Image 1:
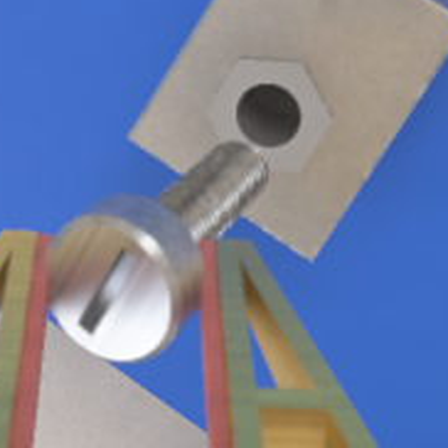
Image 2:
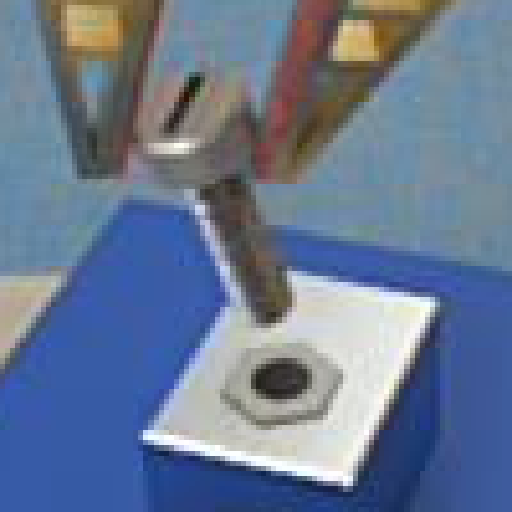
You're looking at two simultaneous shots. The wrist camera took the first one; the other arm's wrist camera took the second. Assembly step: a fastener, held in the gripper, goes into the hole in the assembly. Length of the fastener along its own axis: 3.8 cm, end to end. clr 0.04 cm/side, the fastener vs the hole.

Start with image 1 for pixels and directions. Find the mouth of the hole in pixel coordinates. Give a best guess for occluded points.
(268, 115)

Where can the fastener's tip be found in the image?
(240, 169)

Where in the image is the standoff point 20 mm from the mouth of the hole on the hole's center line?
(253, 151)

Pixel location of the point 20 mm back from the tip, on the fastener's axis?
(176, 227)

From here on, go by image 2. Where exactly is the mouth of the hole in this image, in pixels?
(281, 379)

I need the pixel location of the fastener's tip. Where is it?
(266, 306)

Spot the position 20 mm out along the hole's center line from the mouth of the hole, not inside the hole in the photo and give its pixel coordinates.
(275, 266)

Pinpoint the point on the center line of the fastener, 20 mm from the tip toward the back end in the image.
(224, 203)

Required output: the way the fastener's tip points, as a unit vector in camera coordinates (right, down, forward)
[0.16, 0.72, 0.68]

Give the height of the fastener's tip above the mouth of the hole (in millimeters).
16.2

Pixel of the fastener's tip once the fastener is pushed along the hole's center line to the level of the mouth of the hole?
(271, 397)

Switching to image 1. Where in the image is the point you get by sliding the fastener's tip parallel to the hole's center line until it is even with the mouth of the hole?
(253, 138)

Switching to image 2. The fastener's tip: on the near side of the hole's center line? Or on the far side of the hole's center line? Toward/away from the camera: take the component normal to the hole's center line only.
near side

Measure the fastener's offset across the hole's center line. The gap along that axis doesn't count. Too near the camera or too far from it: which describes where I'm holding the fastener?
Too near the camera.

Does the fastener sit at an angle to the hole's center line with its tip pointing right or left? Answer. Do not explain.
right

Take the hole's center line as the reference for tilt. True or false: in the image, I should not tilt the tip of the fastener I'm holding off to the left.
False

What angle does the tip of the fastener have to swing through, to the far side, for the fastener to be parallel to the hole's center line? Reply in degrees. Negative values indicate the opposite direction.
-7.3

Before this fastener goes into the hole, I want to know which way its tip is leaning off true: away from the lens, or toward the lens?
Away from the lens

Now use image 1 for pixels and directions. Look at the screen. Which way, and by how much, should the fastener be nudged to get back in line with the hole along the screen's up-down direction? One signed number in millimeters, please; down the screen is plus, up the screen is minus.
-3.2 mm
